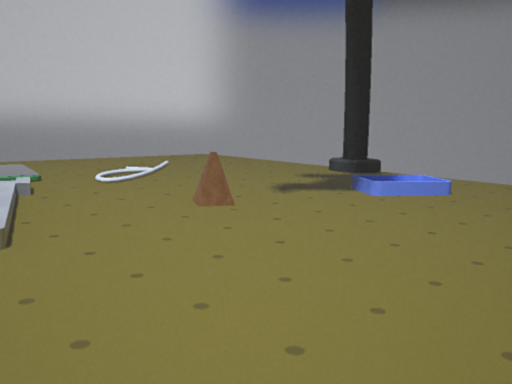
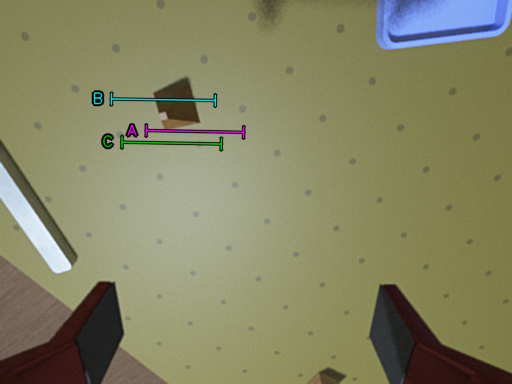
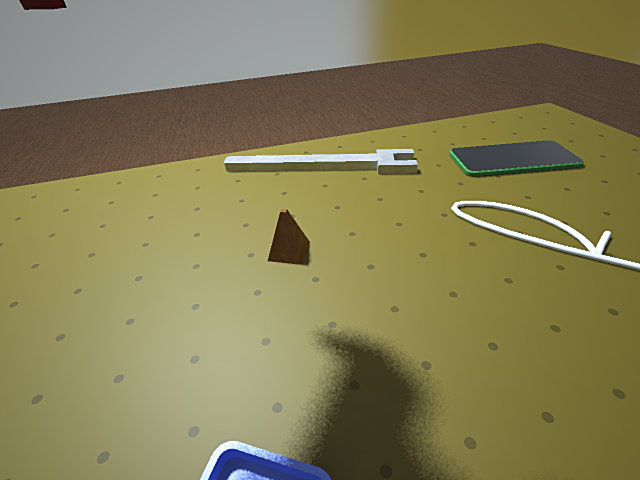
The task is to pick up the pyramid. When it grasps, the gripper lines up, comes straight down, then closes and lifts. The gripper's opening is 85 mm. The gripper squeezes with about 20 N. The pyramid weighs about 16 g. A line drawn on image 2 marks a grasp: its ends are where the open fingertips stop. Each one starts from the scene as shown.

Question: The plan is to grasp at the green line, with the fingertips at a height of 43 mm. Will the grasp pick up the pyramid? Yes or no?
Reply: No

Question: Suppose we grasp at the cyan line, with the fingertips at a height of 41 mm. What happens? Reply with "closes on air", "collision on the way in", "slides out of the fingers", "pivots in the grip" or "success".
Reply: success
